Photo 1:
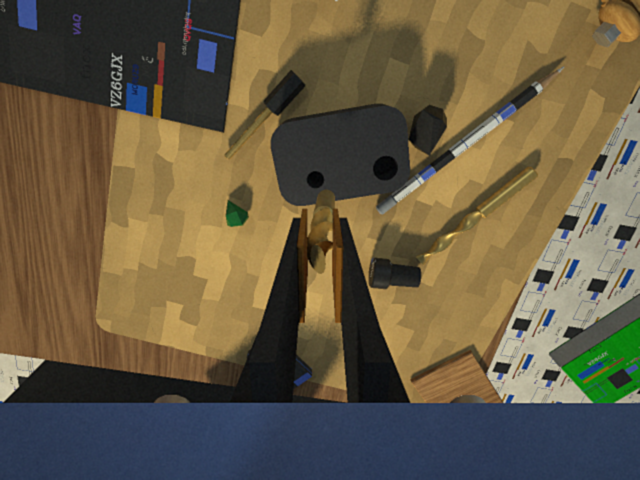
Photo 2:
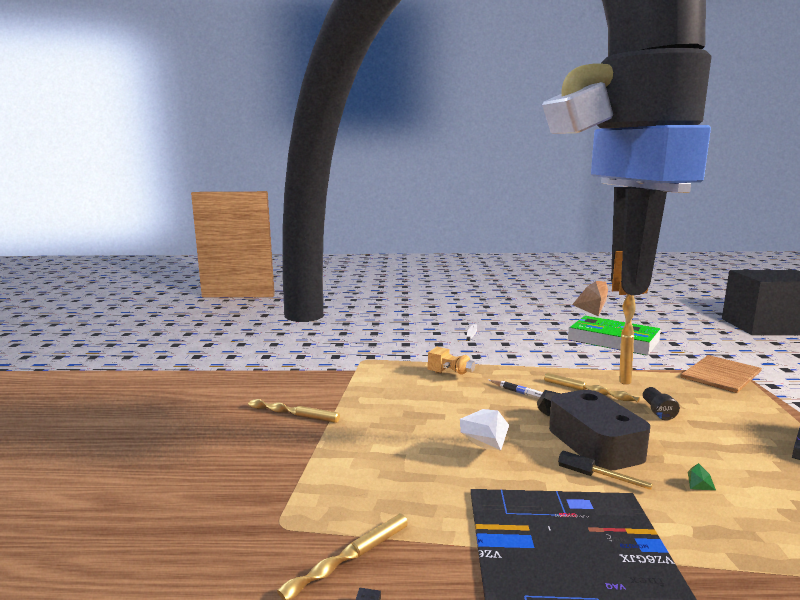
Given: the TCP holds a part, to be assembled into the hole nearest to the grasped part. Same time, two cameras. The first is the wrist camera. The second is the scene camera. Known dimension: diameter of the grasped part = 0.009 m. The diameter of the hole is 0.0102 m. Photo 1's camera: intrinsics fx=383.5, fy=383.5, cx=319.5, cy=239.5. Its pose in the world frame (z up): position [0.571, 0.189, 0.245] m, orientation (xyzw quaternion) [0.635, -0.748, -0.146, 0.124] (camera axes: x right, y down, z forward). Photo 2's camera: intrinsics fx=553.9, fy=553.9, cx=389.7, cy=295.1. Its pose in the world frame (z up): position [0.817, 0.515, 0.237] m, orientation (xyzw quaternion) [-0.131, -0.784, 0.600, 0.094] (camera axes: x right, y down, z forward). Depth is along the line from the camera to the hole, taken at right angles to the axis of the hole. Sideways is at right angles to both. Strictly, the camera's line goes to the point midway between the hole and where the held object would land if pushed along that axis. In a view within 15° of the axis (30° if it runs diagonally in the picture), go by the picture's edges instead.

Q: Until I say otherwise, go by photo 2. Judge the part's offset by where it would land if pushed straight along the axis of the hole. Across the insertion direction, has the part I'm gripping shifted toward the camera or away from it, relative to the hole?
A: It has shifted away from the camera.
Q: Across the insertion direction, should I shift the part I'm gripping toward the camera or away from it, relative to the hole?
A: I should shift it toward the camera.
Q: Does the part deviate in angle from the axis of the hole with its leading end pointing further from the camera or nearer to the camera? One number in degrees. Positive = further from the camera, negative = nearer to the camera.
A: +4.7
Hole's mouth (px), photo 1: (315, 179)
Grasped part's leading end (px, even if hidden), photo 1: (326, 198)
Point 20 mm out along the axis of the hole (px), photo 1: (315, 188)
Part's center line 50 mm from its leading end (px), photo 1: (322, 223)
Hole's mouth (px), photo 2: (622, 418)
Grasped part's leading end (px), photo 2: (625, 382)
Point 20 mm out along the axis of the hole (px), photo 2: (624, 394)
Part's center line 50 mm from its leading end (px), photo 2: (628, 322)
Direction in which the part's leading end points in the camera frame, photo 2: [0.09, 0.95, 0.31]
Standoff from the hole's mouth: 28 mm
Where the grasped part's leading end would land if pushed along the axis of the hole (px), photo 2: (621, 414)
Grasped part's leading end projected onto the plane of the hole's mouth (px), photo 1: (325, 184)
